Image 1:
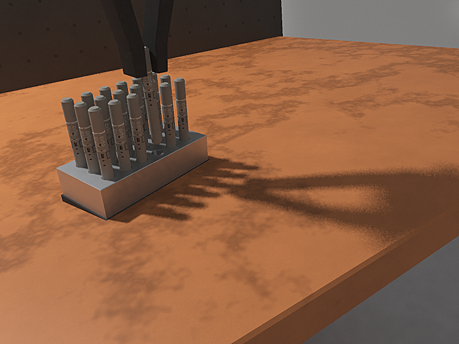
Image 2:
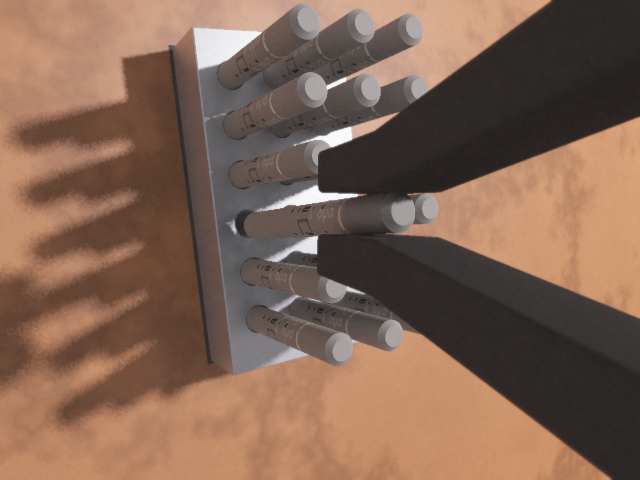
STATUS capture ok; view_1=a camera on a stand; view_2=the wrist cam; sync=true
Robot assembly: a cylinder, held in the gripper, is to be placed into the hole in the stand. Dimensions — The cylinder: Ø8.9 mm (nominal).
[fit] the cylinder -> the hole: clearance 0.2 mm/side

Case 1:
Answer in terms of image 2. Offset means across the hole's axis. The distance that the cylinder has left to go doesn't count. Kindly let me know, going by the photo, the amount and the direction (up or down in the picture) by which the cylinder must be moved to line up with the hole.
Up, 0.8 mm
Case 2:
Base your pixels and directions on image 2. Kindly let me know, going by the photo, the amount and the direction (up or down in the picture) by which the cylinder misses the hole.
Down, 0.8 mm
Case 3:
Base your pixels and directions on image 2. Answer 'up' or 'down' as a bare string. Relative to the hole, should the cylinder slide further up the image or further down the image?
up
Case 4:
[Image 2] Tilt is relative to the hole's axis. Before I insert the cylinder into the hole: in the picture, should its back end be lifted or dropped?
Dropped
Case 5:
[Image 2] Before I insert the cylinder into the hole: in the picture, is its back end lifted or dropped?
Lifted
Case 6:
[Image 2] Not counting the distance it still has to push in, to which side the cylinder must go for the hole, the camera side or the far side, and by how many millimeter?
To the far side, 1.2 mm.
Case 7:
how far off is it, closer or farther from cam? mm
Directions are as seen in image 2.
closer, 1.2 mm
